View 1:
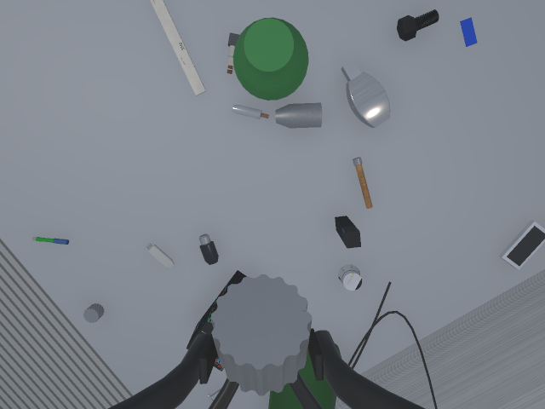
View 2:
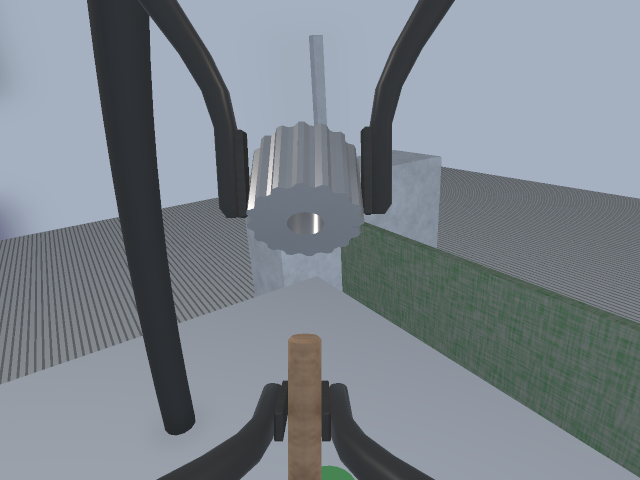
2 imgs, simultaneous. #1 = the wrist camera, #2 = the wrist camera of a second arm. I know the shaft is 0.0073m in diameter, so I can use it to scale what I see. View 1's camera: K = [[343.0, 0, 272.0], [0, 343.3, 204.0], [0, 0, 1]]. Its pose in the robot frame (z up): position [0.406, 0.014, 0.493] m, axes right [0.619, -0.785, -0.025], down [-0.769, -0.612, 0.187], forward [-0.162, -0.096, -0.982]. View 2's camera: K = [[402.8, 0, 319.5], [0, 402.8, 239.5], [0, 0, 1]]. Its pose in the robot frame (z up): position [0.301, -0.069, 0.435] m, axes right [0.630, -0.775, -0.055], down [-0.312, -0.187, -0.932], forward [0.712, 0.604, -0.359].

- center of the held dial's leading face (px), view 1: (263, 347)
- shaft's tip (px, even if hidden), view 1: (262, 314)
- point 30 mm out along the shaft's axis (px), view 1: (261, 327)
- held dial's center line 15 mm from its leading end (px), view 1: (261, 321)
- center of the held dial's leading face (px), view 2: (305, 224)
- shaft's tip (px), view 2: (304, 336)
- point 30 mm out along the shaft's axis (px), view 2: (305, 198)
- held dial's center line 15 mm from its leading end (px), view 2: (305, 171)
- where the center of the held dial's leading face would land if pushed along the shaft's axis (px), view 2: (305, 342)
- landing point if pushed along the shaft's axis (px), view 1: (263, 333)

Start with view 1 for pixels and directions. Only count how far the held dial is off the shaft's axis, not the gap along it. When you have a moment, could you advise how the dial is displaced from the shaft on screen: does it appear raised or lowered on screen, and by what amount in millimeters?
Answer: Lowered, 6.0 mm

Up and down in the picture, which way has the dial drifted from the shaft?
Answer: Down

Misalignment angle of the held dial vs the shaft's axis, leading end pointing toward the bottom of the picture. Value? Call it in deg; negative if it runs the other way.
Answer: 33.8

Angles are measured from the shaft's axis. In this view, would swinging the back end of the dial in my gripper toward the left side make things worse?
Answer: Yes

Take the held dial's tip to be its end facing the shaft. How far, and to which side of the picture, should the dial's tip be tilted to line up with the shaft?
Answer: 1.6° to the left
